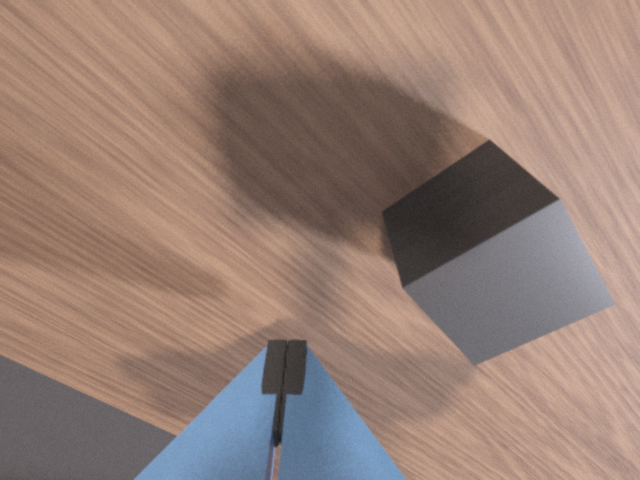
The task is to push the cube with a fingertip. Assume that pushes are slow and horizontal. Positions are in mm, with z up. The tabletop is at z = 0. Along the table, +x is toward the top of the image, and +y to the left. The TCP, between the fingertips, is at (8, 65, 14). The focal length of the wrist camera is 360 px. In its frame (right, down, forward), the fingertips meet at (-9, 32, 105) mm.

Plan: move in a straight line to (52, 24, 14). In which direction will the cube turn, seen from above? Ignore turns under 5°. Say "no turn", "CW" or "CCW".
CW

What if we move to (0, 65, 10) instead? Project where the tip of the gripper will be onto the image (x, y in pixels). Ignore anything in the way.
(290, 351)
